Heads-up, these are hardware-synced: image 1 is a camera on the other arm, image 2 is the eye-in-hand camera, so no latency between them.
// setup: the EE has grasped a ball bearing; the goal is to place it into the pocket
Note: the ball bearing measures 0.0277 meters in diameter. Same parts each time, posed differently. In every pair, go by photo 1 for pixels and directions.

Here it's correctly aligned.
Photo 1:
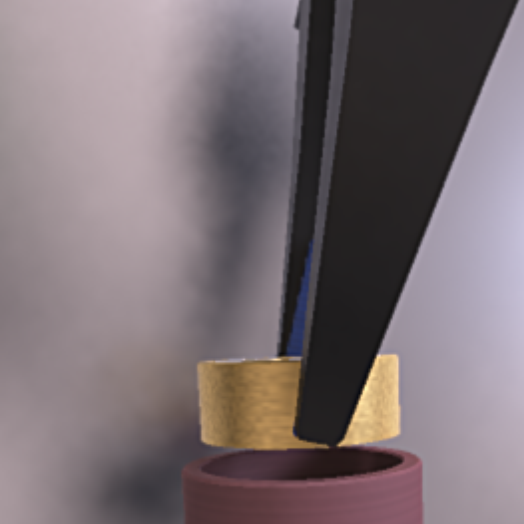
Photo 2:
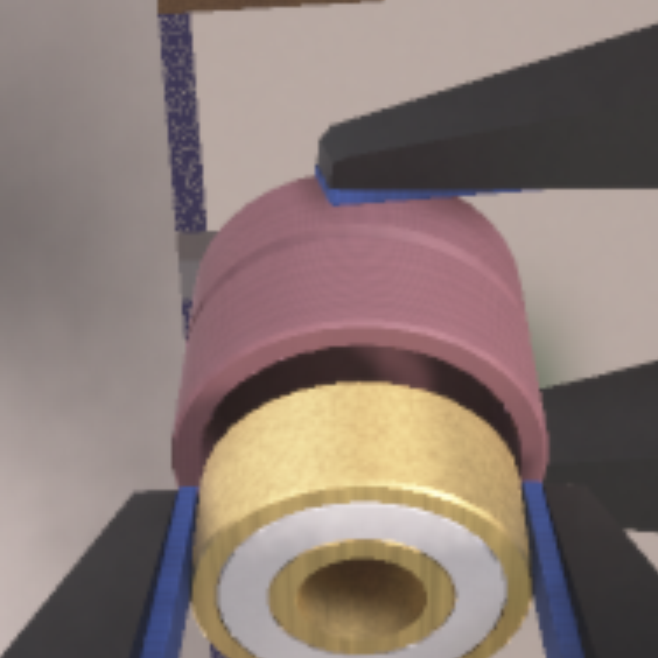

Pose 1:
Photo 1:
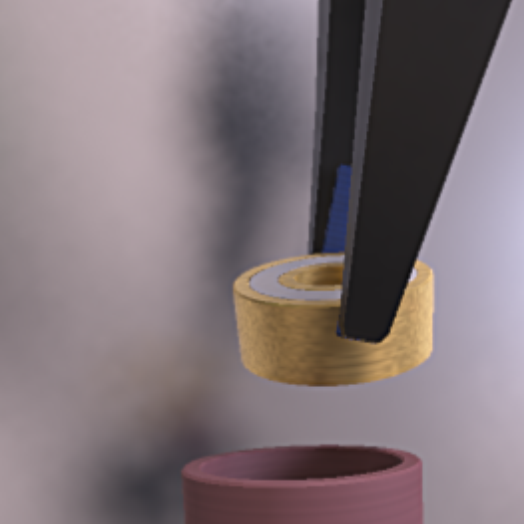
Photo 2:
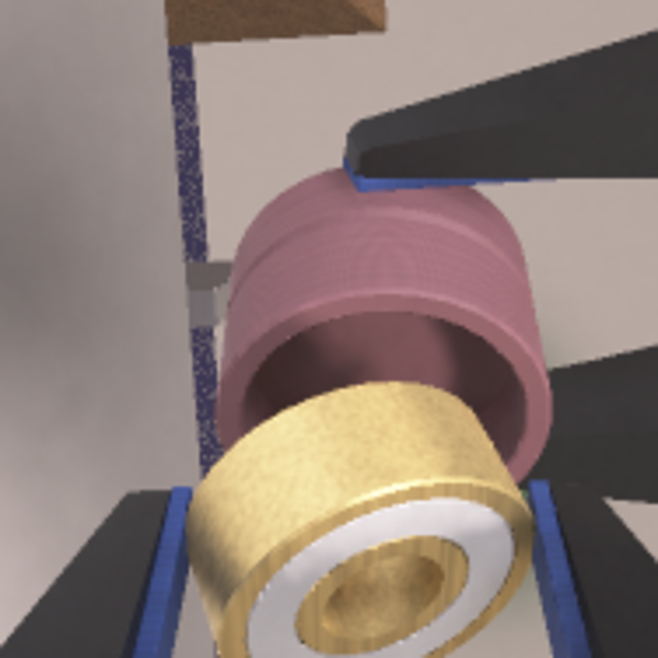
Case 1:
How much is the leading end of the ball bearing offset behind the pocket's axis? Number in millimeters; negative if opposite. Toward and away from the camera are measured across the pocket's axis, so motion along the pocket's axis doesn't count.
+5
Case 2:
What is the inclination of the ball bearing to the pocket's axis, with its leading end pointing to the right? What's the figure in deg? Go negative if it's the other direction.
+1.9
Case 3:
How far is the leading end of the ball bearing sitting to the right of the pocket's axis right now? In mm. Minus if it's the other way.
+5
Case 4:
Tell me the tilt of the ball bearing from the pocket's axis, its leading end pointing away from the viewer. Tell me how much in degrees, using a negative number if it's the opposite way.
+20.1
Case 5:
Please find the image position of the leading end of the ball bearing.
(336, 348)
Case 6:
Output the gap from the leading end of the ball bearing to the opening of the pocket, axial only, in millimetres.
16

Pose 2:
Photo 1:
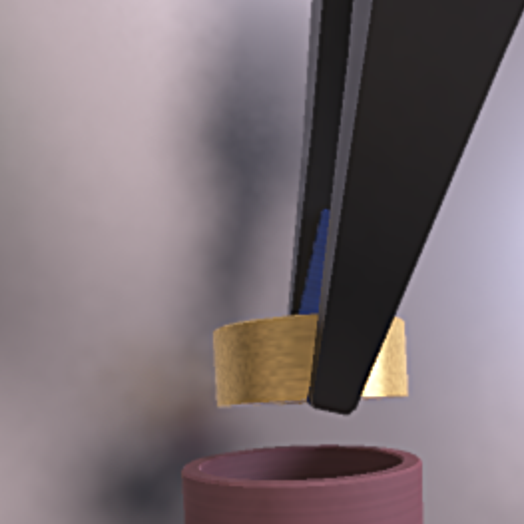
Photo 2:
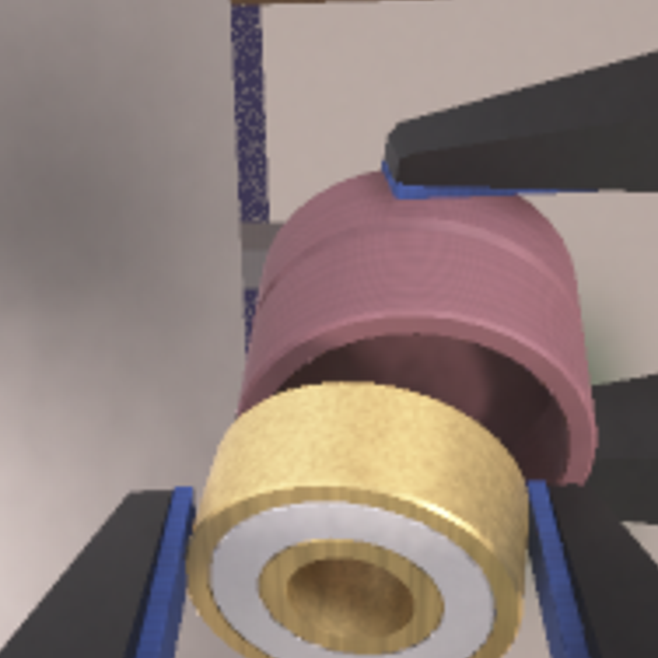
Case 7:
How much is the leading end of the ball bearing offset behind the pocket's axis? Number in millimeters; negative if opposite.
+4
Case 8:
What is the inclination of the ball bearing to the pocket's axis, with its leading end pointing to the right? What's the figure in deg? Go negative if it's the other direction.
+1.0
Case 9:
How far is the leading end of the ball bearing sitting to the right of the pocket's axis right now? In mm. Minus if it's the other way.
+2
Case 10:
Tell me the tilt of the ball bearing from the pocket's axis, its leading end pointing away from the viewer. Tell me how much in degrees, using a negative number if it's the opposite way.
-5.6
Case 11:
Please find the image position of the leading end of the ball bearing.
(312, 401)
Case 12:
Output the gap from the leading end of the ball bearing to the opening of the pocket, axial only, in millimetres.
8

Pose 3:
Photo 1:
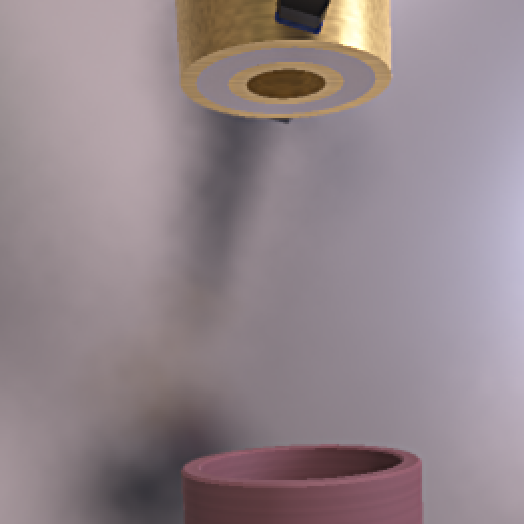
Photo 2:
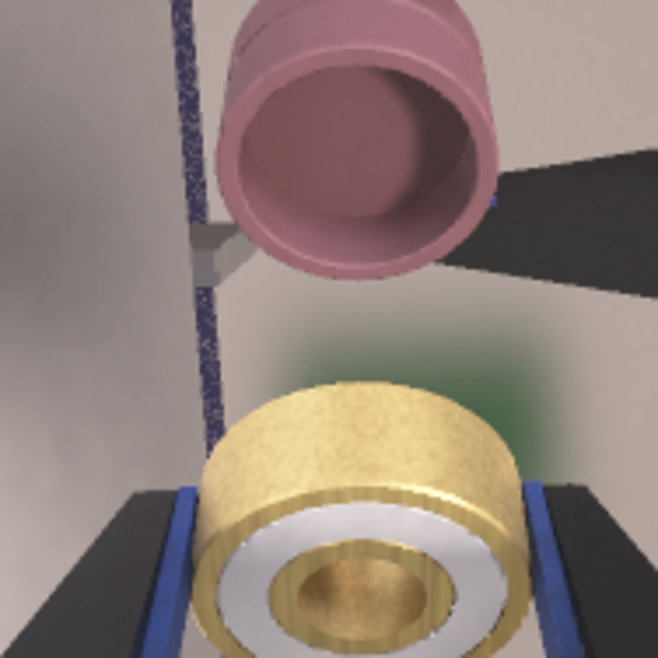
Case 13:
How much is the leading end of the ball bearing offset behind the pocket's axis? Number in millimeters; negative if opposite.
0
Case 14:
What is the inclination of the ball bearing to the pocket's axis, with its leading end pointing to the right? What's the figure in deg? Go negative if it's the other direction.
0.0
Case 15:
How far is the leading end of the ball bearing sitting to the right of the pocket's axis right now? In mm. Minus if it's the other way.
0
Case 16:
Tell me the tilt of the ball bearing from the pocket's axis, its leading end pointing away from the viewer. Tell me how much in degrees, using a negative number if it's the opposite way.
0.0
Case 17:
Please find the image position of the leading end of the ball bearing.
(286, 84)
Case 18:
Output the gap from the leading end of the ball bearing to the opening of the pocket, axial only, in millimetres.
50
